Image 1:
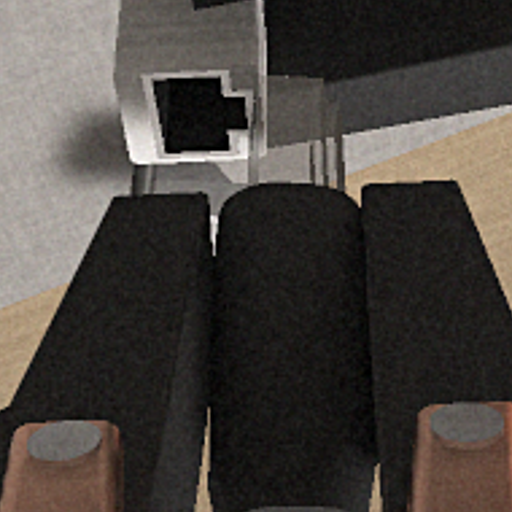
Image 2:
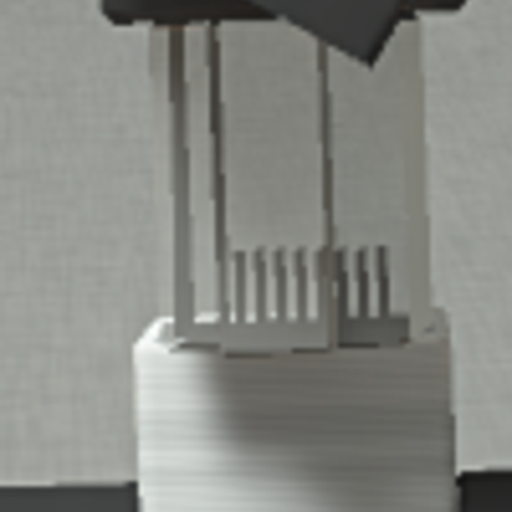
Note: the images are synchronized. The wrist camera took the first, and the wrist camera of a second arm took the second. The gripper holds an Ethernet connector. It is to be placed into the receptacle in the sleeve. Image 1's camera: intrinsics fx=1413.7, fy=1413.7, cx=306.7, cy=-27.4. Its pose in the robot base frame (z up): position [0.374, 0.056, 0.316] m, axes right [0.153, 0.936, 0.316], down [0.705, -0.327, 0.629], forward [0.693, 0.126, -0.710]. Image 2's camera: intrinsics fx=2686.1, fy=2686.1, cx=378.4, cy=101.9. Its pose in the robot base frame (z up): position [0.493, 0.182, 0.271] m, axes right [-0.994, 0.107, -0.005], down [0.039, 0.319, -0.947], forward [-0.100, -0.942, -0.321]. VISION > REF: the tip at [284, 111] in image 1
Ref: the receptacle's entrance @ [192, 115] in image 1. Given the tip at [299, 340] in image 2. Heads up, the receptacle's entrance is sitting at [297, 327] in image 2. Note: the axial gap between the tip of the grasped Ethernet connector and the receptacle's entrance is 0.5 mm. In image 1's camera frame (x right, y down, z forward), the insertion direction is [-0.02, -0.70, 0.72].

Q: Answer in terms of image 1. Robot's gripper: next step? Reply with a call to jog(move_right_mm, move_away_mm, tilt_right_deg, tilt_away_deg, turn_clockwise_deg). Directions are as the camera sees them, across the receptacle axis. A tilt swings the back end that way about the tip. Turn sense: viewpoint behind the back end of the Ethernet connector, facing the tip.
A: jog(-9.6, 1.3, 0, 0, -10)
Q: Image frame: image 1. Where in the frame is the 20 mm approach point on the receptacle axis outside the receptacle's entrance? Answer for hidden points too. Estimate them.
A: [184, 280]
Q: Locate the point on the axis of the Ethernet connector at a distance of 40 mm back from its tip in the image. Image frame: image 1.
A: [291, 482]
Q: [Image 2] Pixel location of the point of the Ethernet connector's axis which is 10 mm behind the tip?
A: [291, 125]
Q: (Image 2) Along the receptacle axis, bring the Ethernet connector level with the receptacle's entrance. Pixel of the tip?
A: [299, 350]
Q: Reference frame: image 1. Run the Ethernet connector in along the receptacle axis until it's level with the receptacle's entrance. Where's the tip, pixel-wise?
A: [284, 108]
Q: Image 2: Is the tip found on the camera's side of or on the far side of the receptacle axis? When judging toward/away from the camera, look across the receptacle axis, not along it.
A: camera's side
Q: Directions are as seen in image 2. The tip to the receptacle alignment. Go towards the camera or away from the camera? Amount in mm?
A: away, 10 mm
